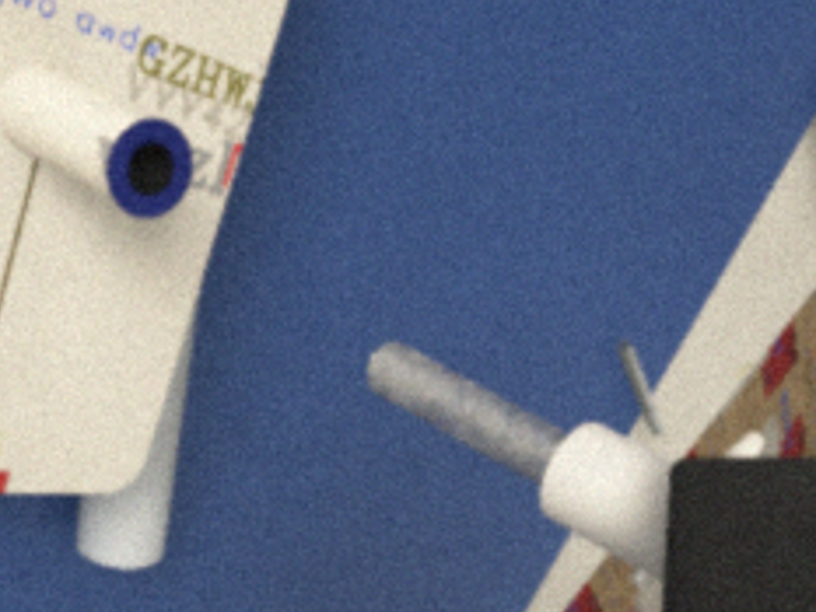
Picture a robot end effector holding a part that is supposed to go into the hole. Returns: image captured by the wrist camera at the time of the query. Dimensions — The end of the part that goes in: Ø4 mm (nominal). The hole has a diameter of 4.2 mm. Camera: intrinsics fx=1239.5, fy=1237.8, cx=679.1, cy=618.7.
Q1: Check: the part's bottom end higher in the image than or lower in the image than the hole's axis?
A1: lower
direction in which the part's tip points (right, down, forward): [-0.81, -0.47, 0.35]
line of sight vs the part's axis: 52 deg
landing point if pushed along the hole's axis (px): (160, 241)

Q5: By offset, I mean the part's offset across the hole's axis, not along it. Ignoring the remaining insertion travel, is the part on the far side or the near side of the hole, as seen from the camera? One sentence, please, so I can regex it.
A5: It is on the far side.

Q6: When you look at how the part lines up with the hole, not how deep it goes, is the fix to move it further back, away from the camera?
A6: No
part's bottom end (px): (381, 364)
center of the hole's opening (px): (150, 169)
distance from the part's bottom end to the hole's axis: 6 mm
